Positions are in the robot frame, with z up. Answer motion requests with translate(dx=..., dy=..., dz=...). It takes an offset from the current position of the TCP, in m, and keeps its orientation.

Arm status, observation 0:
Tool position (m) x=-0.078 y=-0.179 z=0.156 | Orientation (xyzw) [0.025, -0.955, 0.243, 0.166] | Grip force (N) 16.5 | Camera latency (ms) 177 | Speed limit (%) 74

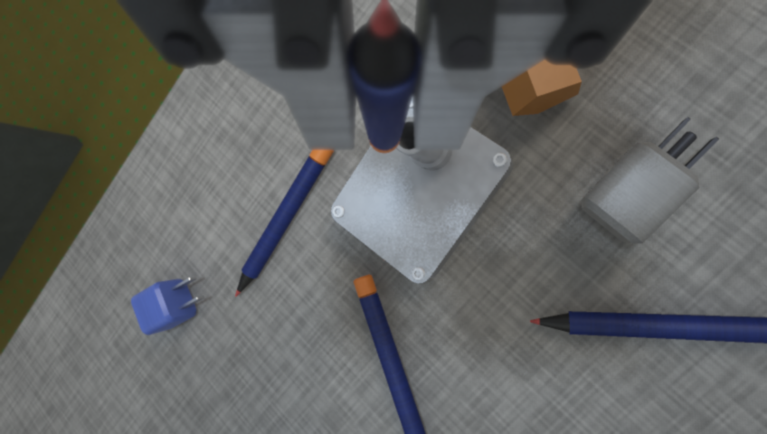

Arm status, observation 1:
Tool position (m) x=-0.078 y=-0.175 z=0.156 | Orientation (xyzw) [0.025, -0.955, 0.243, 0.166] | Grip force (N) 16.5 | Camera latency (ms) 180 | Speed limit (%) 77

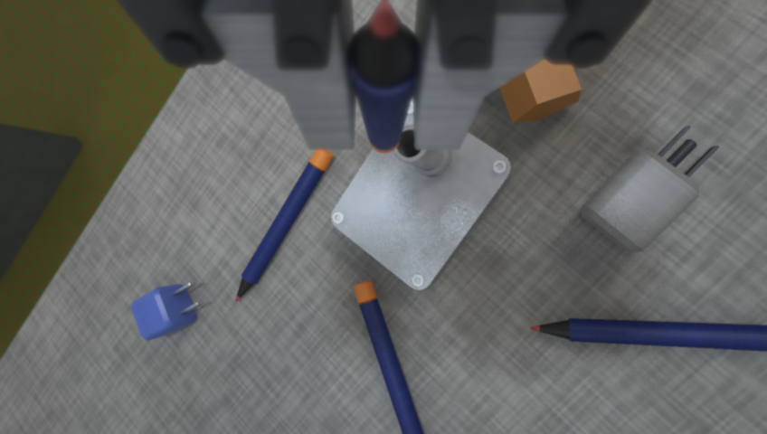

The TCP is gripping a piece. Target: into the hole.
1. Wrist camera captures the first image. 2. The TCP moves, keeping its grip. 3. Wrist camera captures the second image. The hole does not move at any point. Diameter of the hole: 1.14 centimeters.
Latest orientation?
[0.025, -0.955, 0.243, 0.166]
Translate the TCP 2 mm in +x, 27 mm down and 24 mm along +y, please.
translate(dx=0.002, dy=0.024, dz=-0.027)
